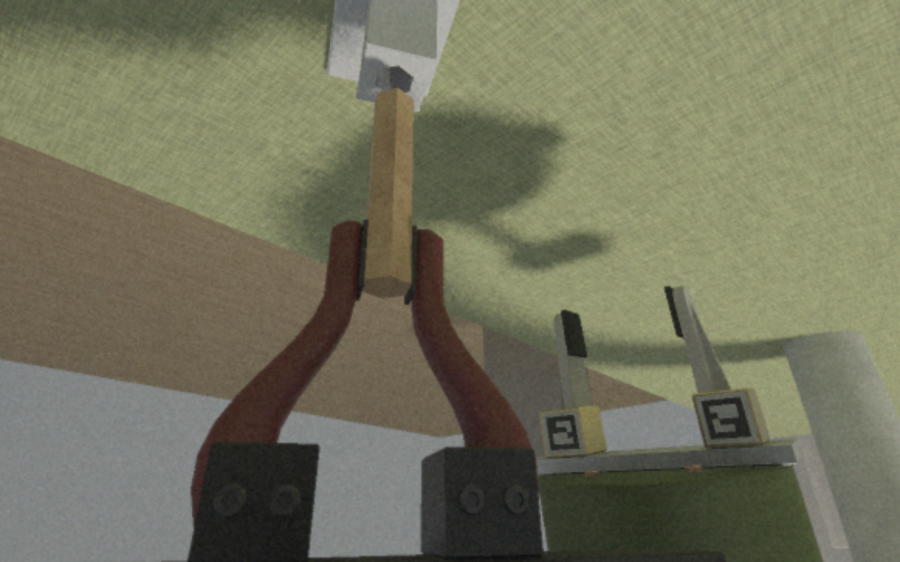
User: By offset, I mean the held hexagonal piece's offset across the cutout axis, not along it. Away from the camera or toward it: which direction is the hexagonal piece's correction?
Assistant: Away from the camera.

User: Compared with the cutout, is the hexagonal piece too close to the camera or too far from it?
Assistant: Too close

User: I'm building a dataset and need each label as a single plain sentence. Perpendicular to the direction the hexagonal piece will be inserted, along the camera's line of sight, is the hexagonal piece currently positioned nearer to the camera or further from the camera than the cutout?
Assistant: It is positioned nearer to the camera.

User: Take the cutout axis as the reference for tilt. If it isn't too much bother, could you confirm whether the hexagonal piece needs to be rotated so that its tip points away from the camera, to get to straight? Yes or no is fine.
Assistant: No

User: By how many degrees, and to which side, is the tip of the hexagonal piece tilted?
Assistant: 2° to the left

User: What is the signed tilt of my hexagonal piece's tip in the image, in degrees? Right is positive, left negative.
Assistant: -2°

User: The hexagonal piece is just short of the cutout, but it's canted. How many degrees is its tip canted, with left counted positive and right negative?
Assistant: +2°
